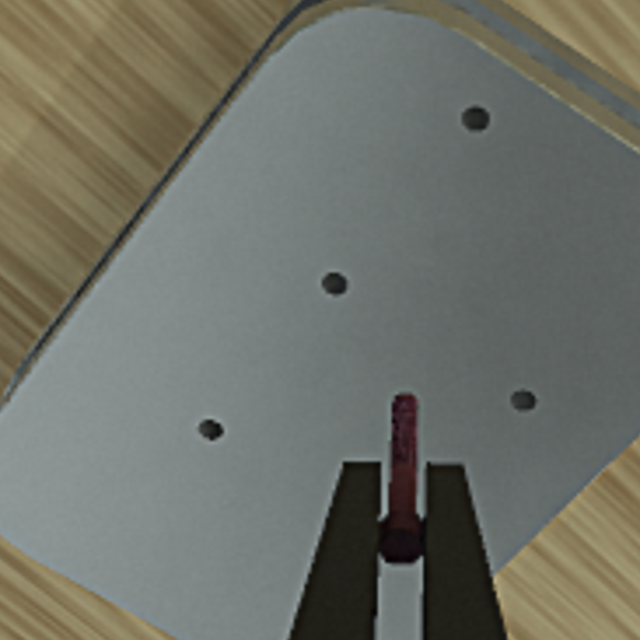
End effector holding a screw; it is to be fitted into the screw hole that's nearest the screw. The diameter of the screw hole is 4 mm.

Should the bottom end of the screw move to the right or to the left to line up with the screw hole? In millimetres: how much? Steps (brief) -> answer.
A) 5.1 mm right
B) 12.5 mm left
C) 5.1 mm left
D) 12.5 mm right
Tip at [405, 402], screw hole at [475, 119]
Gap along the axis ≈ 44.6 mm
Pushed straight in, it lands at [433, 176]
Its miss has a component of 36.0 px to the left
Scale that way ≈ 7.05 px/mm
Offset = 36.0 / 7.05 = 5.1 mm
Answer: A
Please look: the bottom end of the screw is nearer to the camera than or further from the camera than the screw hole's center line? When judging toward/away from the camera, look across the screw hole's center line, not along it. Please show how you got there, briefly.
Tip at [405, 402], screw hole at [475, 119]
Gap along the axis ≈ 44.6 mm
Pushed straight in, it lands at [433, 176]
Its miss has a component of 61.8 px further from the camera
Scale that way ≈ 6.06 px/mm
Offset = 61.8 / 6.06 = 10.2 mm
Answer: further
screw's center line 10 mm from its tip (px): [403, 472]
